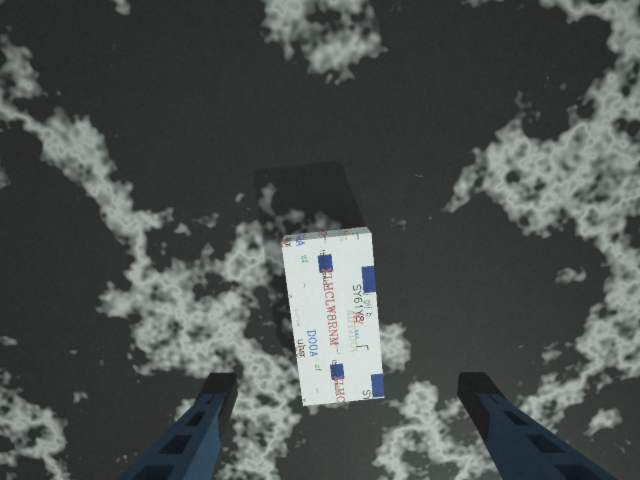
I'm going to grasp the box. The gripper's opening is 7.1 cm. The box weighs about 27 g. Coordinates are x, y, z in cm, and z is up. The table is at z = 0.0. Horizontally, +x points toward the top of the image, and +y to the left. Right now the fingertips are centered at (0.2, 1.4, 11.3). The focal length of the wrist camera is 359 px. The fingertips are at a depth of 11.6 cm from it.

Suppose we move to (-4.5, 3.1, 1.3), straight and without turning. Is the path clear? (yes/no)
no
